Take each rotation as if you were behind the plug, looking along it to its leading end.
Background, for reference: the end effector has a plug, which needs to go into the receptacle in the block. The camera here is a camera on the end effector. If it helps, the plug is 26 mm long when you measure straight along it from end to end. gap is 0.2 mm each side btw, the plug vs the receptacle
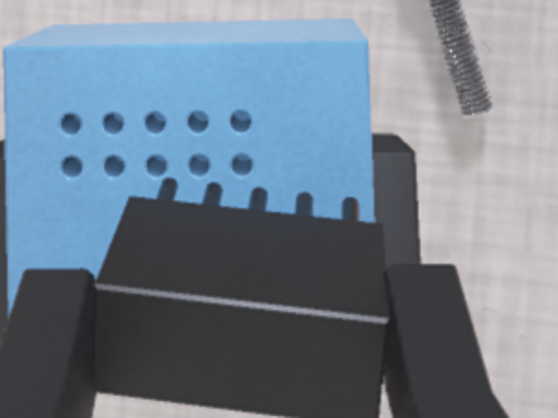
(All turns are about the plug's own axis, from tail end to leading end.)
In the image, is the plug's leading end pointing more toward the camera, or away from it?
Away
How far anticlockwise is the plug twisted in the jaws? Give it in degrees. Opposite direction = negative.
-5.3
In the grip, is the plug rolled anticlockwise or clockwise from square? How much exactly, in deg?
5.3° clockwise
